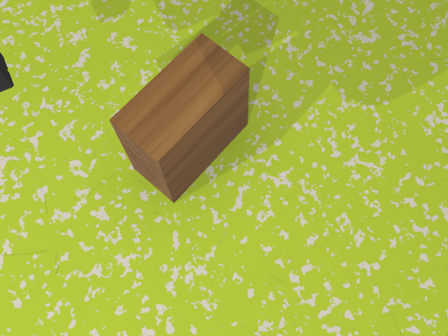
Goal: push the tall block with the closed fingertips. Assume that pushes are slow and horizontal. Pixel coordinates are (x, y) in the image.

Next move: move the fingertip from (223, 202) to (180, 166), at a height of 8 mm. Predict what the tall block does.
It slides, and turns clockwise by about 30° (seen from above).
